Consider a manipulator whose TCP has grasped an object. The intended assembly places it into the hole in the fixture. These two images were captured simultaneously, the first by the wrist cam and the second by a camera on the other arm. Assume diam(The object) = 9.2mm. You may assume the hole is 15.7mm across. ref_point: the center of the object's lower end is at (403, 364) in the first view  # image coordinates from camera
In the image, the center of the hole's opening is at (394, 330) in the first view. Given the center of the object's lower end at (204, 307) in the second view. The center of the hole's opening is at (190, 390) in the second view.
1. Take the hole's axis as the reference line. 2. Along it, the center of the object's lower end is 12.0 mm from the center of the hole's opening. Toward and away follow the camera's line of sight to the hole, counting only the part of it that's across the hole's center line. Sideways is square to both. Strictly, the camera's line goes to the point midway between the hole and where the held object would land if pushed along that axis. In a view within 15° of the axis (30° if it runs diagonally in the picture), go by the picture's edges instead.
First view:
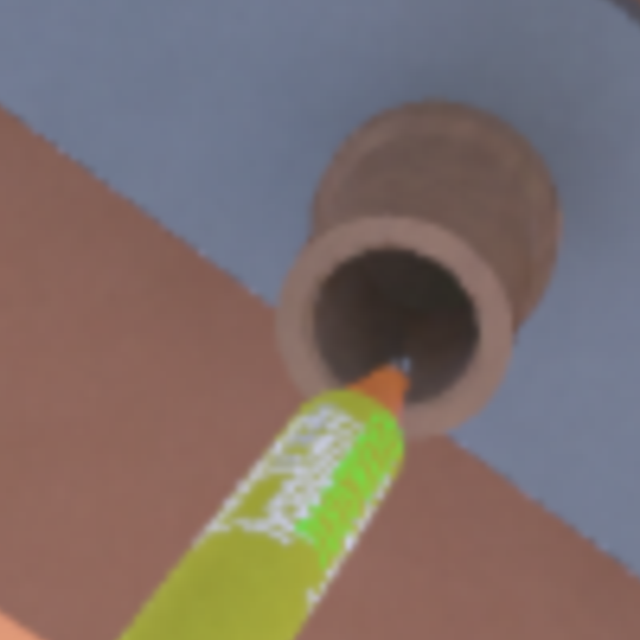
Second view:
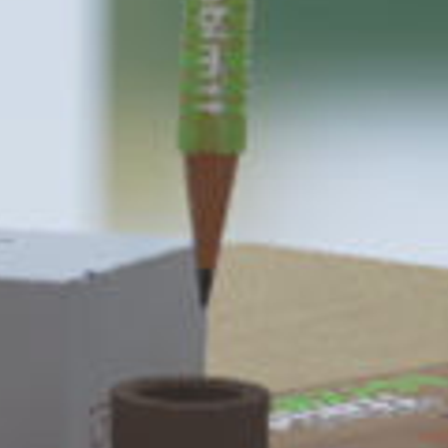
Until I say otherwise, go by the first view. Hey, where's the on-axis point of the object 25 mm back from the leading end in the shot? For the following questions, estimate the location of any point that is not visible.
(334, 461)
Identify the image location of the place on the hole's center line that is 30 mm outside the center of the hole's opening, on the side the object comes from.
(342, 453)
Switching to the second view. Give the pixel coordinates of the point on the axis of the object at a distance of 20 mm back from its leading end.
(210, 160)
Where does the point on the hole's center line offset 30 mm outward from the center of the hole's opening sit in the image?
(194, 174)
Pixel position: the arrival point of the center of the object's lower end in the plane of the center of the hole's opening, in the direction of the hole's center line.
(202, 393)
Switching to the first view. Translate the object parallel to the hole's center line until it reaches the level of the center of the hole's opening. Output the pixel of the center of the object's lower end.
(420, 319)
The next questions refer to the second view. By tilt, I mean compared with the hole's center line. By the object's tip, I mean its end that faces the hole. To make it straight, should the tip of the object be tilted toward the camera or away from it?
The tip should be tilted 5° away from the camera.
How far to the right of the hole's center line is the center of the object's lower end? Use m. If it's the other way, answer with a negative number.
0.0017
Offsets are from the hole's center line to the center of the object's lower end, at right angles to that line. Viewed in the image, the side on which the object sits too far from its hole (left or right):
Right
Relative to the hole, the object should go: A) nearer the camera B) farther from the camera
B
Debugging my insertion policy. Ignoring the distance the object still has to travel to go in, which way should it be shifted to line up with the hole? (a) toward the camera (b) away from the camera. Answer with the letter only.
b
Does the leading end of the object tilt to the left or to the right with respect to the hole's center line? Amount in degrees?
1 deg left
